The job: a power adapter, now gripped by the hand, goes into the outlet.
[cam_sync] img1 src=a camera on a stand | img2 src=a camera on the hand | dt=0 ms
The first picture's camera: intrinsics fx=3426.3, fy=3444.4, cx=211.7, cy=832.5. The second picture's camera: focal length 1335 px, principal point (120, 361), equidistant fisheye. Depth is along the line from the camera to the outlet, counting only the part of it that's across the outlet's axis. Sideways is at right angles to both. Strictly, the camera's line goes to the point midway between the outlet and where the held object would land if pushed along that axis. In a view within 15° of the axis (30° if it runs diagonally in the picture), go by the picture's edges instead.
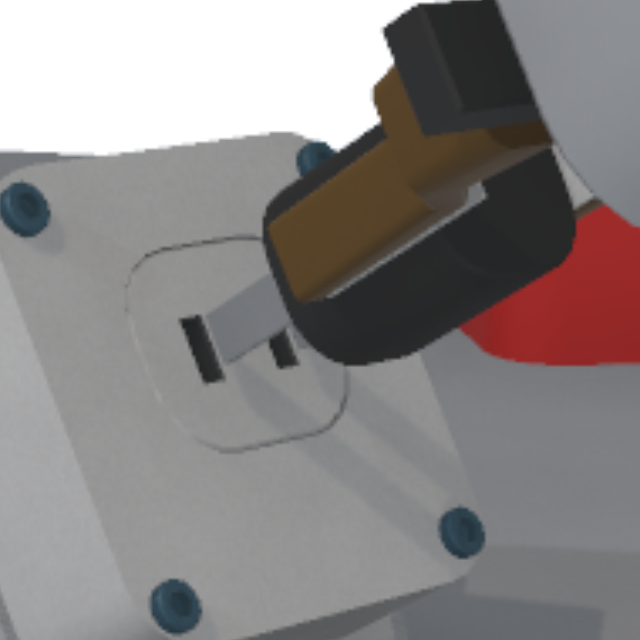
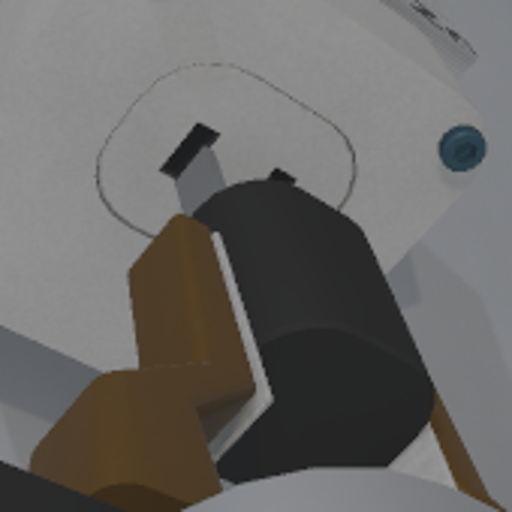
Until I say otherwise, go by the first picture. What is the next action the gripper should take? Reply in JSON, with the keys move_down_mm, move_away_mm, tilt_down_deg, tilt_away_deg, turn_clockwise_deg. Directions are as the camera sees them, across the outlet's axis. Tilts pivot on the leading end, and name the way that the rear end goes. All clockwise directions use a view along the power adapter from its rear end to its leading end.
{"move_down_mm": 0.0, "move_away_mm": -0.1, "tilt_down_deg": 0, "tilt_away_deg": 0, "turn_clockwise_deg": 0}
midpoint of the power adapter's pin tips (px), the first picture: (254, 333)
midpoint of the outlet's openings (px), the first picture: (239, 342)
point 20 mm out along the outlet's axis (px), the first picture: (343, 275)
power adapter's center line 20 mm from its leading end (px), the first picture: (358, 266)
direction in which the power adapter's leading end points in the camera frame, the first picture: [-0.60, 0.28, 0.75]
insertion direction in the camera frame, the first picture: [-0.60, 0.28, 0.75]
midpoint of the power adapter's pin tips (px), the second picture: (233, 187)
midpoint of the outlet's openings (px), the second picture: (228, 174)
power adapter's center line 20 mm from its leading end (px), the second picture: (266, 281)
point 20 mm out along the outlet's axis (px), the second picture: (261, 266)
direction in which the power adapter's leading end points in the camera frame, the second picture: [-0.12, -0.64, 0.76]
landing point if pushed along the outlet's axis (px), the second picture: (229, 175)
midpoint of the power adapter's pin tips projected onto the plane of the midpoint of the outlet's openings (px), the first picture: (240, 342)

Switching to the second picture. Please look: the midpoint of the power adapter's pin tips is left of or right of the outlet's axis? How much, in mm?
0.0 mm
